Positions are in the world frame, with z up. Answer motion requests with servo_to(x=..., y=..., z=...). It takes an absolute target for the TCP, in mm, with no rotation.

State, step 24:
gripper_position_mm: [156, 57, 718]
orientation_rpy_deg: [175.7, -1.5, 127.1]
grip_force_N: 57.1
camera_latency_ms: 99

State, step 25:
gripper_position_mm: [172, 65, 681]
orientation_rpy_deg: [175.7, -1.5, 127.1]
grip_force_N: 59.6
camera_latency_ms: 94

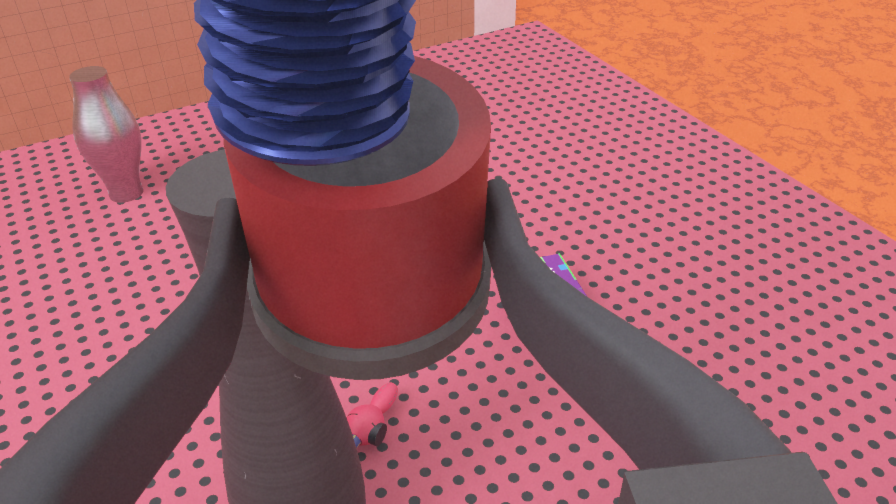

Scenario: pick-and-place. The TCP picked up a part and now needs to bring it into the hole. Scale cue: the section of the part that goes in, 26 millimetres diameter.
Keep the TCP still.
servo_to(x=172, y=65, z=681)
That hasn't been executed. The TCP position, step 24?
[156, 57, 718]
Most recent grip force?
59.6 N
